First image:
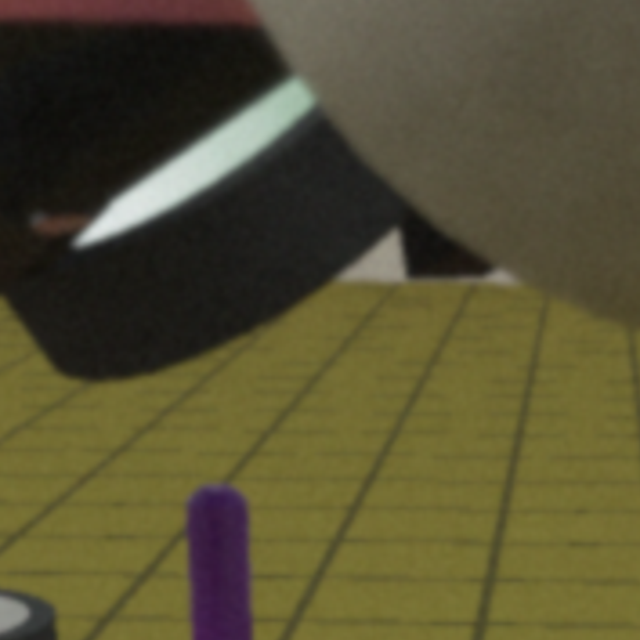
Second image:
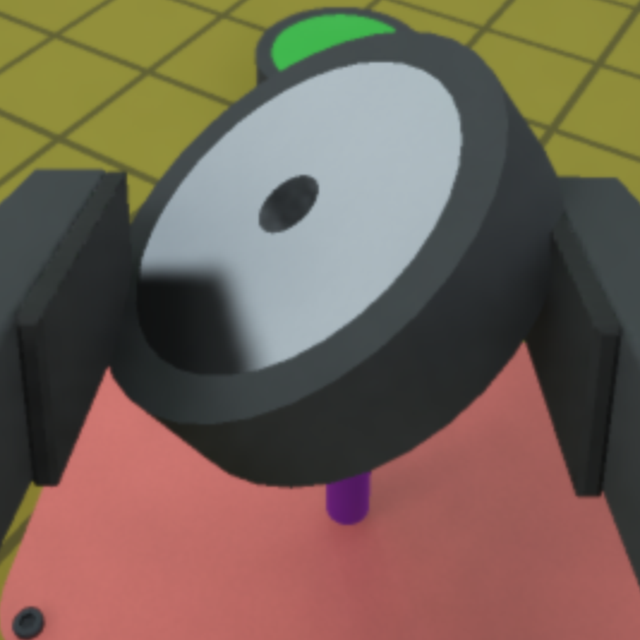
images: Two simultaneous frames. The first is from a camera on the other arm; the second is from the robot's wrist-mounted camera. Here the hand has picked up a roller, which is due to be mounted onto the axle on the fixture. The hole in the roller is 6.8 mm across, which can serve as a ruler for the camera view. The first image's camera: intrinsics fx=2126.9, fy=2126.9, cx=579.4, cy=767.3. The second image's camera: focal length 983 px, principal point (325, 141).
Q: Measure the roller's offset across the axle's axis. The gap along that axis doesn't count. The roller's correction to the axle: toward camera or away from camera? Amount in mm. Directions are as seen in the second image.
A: Away from camera, 12.2 mm.

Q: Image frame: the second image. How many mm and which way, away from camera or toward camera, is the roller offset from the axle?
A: 12.2 mm toward the camera.
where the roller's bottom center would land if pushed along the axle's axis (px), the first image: (259, 509)
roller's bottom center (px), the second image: (356, 276)

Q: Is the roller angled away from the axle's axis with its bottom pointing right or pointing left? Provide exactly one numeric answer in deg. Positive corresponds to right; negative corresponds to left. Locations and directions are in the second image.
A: 33

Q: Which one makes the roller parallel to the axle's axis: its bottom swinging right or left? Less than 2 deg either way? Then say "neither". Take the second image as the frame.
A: left
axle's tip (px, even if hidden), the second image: (351, 347)
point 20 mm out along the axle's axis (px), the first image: (208, 293)
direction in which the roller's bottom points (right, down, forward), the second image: [0.54, 0.64, 0.54]
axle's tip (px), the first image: (216, 487)
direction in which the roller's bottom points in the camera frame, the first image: [0.44, 0.71, 0.55]

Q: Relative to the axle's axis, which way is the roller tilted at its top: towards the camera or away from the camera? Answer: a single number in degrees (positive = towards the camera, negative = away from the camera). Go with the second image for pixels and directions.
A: 3

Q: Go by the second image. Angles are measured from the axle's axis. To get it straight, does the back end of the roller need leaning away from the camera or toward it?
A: Away from the camera
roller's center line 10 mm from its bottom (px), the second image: (300, 216)
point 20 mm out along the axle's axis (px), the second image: (355, 233)
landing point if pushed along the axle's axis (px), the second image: (351, 430)
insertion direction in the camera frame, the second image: [0.00, 0.78, 0.63]
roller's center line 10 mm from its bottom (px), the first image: (194, 154)
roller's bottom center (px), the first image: (250, 244)

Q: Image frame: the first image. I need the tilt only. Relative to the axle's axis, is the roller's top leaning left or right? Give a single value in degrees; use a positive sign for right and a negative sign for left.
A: -30

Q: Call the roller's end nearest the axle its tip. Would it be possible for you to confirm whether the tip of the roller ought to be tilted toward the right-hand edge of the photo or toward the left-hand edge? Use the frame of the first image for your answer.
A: It ought to be tilted toward the left-hand edge.

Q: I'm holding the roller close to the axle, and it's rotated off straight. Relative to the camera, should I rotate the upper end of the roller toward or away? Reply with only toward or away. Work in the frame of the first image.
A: away

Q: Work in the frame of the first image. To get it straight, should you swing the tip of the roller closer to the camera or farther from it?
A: closer

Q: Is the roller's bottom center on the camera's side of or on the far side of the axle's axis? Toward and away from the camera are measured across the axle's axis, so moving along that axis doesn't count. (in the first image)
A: camera's side

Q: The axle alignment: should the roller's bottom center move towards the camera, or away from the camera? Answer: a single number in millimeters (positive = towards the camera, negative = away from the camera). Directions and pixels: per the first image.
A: -11.4
